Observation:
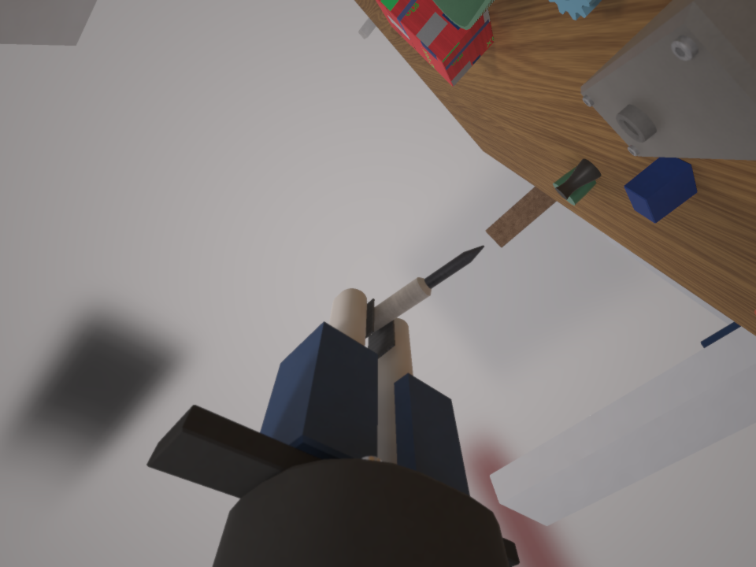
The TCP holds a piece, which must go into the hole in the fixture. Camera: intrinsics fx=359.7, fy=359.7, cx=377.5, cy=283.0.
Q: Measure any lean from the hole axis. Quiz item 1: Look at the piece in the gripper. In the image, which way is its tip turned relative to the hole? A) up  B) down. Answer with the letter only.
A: B
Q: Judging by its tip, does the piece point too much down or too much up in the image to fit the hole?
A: down
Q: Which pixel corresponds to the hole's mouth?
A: (629, 129)
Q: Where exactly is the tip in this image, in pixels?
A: (484, 245)
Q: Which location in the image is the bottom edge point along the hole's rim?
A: (636, 137)
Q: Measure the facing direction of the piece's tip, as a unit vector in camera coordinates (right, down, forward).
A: [0.74, -0.54, -0.40]
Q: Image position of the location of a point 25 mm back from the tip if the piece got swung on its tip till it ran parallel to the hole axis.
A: (434, 287)
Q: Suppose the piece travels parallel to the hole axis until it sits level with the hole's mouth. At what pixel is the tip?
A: (626, 126)
